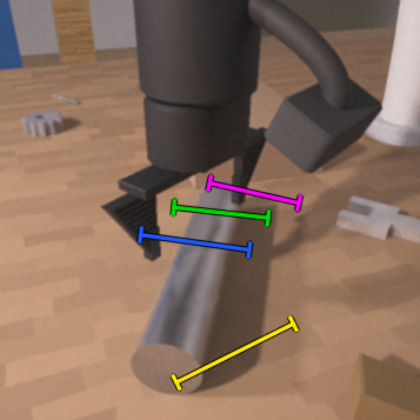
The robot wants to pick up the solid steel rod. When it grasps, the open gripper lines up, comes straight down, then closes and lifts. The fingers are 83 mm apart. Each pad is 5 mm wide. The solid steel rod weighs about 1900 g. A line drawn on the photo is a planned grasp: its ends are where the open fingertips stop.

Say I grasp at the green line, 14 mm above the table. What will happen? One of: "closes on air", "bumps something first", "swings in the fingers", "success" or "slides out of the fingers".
swings in the fingers
